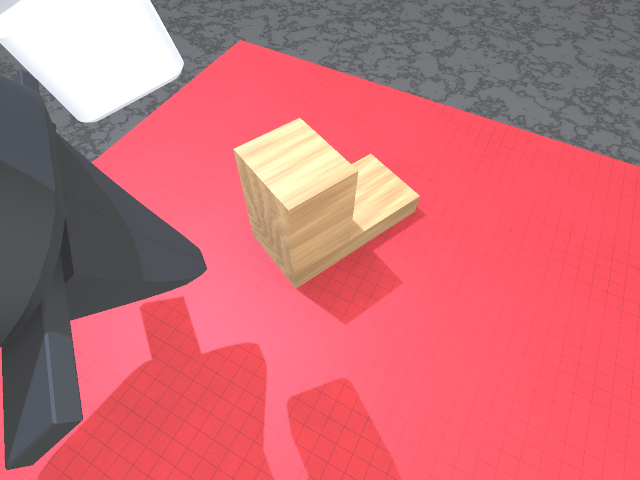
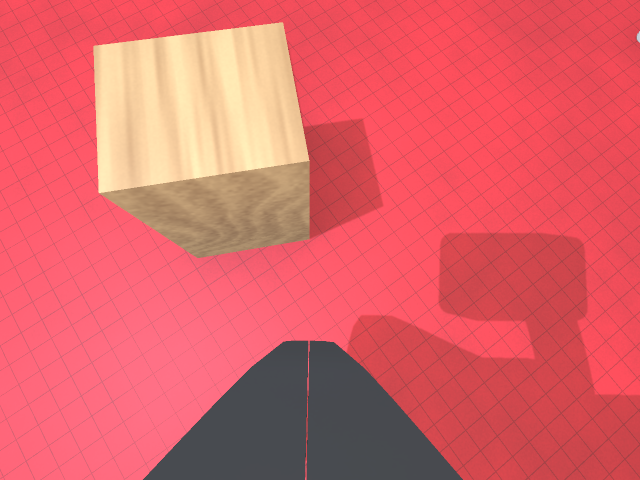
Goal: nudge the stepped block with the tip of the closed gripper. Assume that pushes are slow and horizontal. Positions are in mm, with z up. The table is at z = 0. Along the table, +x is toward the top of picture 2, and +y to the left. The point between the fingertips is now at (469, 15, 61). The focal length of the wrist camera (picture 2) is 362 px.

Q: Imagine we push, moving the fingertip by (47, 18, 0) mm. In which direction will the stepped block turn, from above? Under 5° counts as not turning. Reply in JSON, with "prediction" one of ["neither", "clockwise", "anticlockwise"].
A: {"prediction": "neither"}

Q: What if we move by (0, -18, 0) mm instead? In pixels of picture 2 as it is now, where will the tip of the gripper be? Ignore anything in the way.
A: (382, 346)

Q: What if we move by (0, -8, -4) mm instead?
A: (340, 345)

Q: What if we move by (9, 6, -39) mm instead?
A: (292, 314)

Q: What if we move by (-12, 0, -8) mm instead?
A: (308, 396)

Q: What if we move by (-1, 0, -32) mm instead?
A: (309, 344)

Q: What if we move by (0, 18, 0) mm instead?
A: (234, 346)
